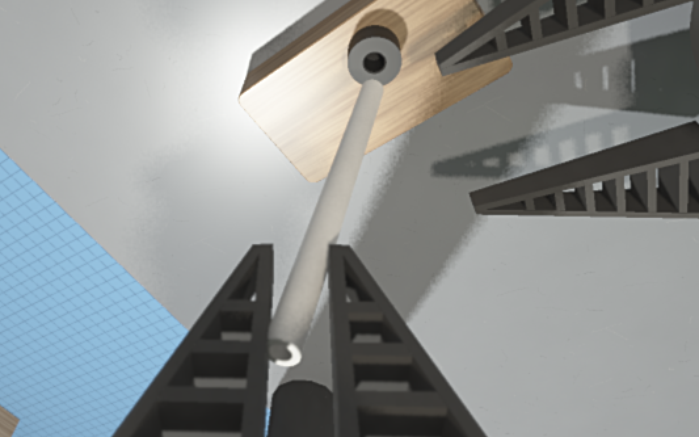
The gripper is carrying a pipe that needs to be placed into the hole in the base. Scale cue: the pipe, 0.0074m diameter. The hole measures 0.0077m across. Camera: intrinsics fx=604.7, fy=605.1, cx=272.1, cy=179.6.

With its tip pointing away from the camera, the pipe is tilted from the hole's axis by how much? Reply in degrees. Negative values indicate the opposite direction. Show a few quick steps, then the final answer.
Tip at (372, 90)
50 mm back along its center line: (343, 173)
If it were straight, that would be at (376, 177)
The difference has a component of 4.0 px closer to the camera
At about 3.16 px/mm, that's 4.0 / 3.16 = 1.3 mm
Its tail end leans asin(1.3 / 50) = 1° that way, so its tip points farther from the camera
So: 1
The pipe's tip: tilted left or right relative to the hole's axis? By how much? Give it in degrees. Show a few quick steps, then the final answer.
Tip at (372, 90)
50 mm back along its center line: (343, 173)
If it were straight, that would be at (376, 177)
The difference has a component of 32.5 px left
At about 3.87 px/mm, that's 32.5 / 3.87 = 8.4 mm
Its tail end leans asin(8.4 / 50) = 10° that way, so its tip points right
So: 10 deg right
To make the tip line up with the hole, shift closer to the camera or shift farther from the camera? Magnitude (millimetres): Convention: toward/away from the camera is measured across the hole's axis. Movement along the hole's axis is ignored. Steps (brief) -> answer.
Tip at (372, 90), hole at (374, 63)
Gap along the axis ≈ 29.2 mm
Pushed straight in, it lands at (370, 54)
Its miss has a component of 9.3 px closer to the camera
Scale that way ≈ 2.53 px/mm
Offset = 9.3 / 2.53 = 3.7 mm
So: 3.7 mm farther
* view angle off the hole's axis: 24 deg
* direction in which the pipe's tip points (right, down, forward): [0.28, -0.55, 0.78]
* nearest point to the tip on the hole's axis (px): (376, 99)
